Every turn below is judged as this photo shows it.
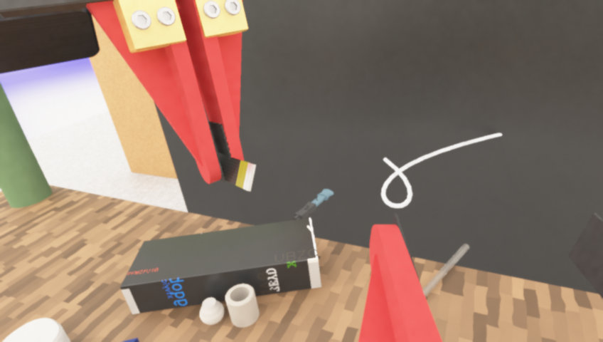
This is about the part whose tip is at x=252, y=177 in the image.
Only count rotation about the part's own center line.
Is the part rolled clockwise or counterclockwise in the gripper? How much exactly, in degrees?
29 deg clockwise
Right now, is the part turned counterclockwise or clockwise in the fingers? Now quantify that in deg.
29 deg clockwise
